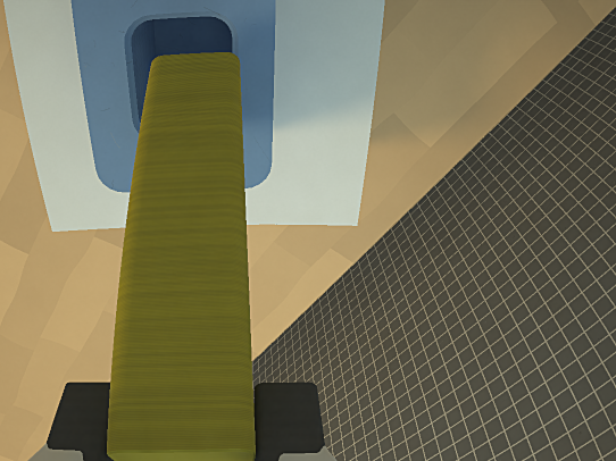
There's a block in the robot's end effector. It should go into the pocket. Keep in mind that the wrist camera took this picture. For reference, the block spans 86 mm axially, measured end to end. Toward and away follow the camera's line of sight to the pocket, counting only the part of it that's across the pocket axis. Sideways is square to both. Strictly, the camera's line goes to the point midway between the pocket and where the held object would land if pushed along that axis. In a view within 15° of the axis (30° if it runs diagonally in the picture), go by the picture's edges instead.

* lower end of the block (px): (198, 99)
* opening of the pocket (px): (182, 79)
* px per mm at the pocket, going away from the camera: 3.5
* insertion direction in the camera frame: [-0.02, -0.71, 0.70]
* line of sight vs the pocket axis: 16.3°
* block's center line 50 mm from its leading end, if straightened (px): (173, 193)
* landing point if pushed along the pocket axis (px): (201, 86)
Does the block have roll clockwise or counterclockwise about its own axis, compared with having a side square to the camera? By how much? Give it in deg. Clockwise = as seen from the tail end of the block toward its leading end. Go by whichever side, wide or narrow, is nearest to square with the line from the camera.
counterclockwise, 6.2°
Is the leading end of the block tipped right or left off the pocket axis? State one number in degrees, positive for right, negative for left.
-8.4
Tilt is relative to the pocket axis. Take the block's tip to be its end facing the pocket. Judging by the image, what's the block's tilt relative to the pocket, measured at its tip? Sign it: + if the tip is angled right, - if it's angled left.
-8.4°
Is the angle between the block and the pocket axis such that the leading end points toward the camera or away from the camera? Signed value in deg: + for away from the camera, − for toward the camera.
-18.8
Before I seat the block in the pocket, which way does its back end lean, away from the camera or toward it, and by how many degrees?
Away from the camera, by 18.8 degrees.
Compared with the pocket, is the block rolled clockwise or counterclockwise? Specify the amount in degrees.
0.0°
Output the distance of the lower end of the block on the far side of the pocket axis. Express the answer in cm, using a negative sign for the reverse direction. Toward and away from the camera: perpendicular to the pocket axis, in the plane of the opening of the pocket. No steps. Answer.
+0.03
